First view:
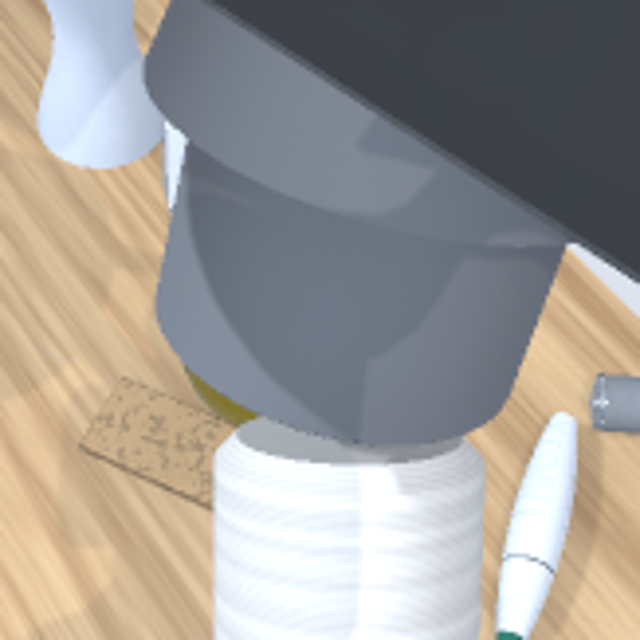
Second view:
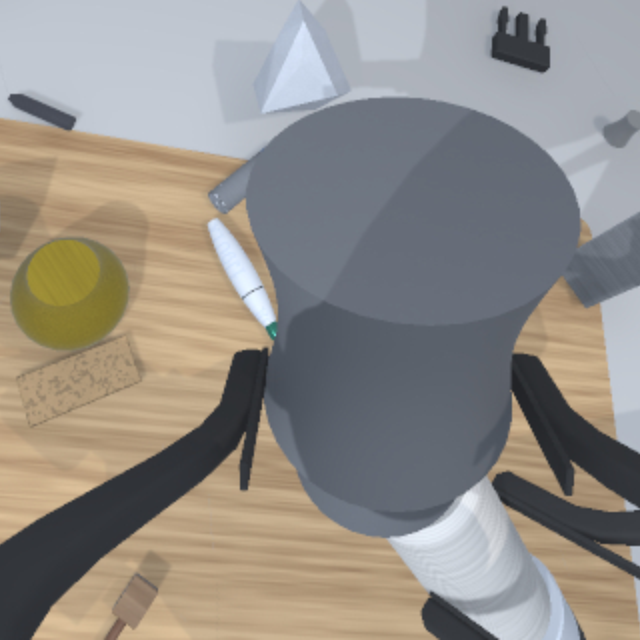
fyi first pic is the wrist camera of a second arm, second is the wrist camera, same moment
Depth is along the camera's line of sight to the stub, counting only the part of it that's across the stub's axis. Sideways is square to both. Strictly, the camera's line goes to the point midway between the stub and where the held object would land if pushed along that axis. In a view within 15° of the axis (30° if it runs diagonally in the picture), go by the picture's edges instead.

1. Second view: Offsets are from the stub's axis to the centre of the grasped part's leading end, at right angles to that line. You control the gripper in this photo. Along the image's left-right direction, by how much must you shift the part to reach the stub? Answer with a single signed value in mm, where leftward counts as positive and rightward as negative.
-3.2 mm
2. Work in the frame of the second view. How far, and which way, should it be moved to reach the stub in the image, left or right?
3.2 mm right
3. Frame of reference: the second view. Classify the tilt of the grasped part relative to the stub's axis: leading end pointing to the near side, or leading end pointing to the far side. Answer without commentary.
Far side
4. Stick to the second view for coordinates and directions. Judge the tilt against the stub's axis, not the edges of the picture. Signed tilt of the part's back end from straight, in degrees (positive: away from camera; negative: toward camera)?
-17°
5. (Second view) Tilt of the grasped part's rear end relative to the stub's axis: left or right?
Right
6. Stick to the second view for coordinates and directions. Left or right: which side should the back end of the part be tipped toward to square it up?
Left
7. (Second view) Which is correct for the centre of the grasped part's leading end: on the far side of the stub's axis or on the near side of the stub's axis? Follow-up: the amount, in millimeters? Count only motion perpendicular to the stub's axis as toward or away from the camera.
5.0 mm to the far side
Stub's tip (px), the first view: (348, 434)
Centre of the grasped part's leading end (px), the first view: (334, 332)
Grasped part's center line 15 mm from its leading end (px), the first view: (374, 193)
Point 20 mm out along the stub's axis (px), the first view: (352, 215)
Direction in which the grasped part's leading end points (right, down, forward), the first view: [-0.19, 0.84, 0.51]
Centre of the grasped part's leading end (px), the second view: (378, 446)
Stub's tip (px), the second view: (418, 477)
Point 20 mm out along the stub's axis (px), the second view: (382, 421)
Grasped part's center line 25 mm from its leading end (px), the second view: (387, 376)
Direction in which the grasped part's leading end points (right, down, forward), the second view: [0.00, 0.77, 0.64]
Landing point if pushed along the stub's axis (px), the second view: (393, 468)
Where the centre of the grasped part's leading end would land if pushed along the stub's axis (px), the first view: (332, 418)
